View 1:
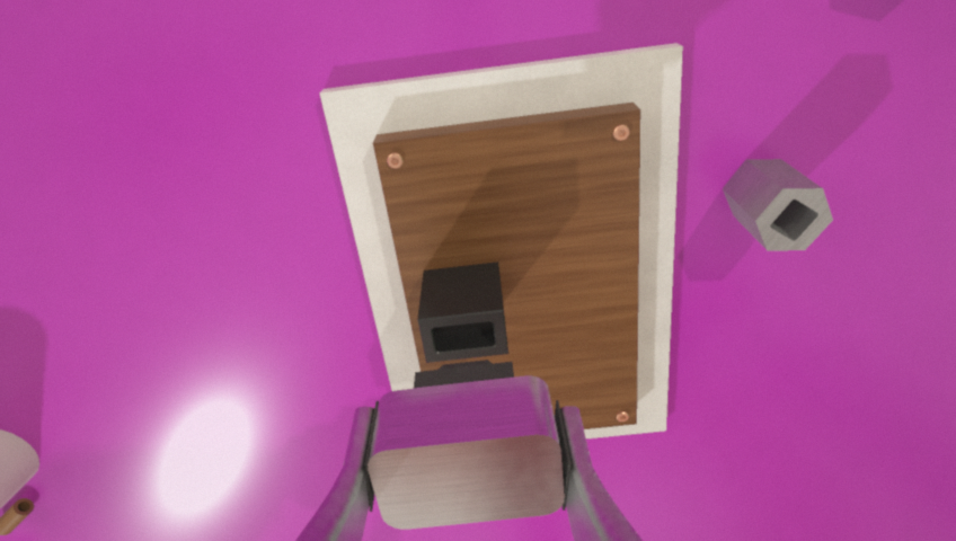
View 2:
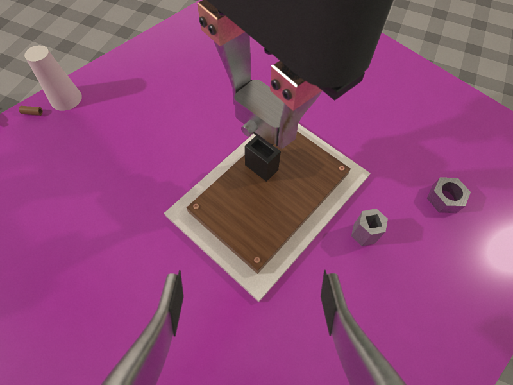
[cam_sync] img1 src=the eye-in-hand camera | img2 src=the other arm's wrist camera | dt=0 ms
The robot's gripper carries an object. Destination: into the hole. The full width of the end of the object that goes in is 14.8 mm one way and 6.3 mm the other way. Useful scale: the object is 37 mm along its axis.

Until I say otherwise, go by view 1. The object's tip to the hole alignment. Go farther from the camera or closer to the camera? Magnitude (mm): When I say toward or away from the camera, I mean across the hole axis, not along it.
0.1 mm closer

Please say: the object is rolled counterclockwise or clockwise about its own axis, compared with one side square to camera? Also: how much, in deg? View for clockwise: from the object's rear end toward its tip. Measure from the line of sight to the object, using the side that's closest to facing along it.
7 degrees counterclockwise

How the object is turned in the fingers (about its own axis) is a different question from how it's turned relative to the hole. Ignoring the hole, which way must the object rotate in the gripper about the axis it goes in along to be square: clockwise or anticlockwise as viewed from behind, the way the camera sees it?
clockwise

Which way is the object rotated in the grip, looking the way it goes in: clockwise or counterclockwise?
counterclockwise

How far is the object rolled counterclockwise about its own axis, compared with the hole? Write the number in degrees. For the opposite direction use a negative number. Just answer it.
0

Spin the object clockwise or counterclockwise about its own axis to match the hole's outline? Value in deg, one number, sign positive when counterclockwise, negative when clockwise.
0
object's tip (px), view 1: [466, 369]
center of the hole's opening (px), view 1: [464, 337]
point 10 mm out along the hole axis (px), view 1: [464, 360]
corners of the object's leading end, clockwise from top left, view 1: [442, 364], [487, 359], [489, 374], [445, 379]
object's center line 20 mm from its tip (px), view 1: [467, 425]
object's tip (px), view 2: [263, 137]
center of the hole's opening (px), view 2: [262, 148]
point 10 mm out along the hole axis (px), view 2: [263, 140]
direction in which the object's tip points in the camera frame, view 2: [-0.02, 0.46, 0.89]
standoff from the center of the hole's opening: 13.8 mm
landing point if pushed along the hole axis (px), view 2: [263, 148]
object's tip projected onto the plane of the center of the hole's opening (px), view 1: [466, 338]
